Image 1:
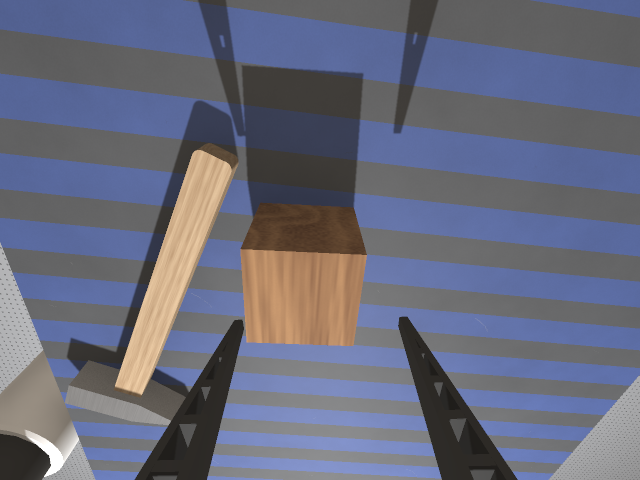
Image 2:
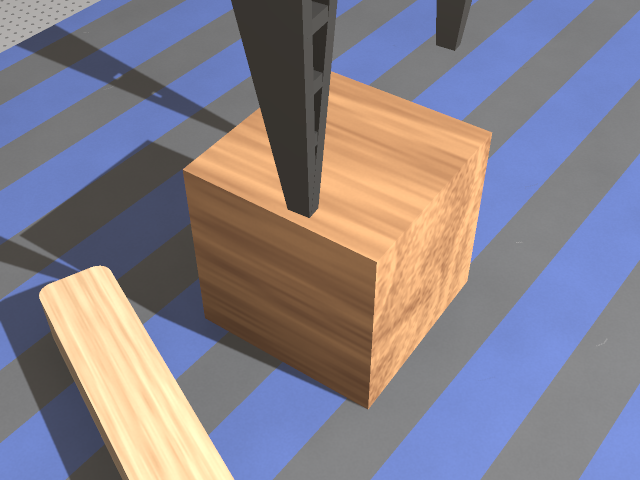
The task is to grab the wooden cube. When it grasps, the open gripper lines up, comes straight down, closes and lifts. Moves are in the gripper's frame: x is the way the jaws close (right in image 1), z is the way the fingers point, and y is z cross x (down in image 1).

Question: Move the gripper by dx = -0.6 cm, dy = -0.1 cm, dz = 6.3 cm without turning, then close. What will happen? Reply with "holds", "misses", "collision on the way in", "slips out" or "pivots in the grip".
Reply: holds
